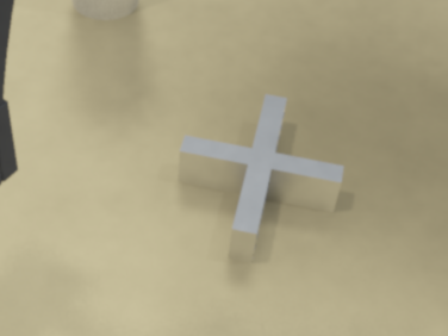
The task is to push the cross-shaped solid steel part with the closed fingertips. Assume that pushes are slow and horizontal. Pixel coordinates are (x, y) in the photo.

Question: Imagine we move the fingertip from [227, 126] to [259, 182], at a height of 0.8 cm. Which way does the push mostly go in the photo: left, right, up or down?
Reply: down

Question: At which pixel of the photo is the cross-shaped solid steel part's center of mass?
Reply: [259, 173]

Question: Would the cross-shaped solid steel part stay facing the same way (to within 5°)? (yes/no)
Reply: yes
